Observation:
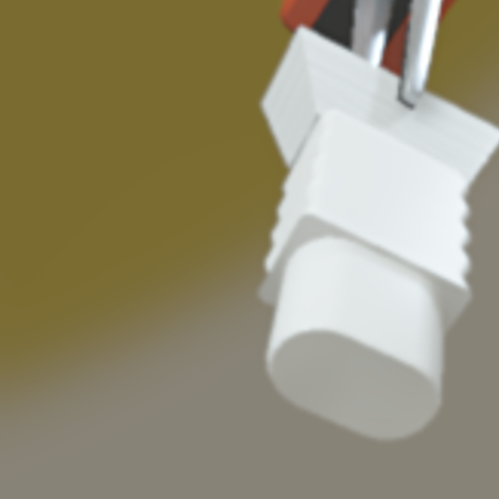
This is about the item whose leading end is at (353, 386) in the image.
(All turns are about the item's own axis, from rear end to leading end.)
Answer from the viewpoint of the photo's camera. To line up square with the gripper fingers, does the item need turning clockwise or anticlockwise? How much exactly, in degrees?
clockwise, 6.1 deg

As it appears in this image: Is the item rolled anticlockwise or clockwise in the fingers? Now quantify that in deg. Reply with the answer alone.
anticlockwise, 6.1 deg
